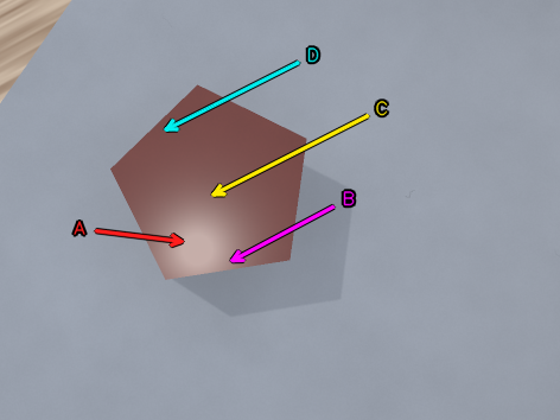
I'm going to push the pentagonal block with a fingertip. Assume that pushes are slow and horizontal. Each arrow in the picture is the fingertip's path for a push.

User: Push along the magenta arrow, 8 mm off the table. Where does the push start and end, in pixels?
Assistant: From (333, 207) to (232, 260)

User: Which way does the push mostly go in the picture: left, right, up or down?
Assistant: left

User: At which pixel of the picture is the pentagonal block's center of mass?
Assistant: (212, 191)

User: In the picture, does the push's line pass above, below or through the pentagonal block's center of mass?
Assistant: Below it

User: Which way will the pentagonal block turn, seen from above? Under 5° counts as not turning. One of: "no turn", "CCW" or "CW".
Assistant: CW
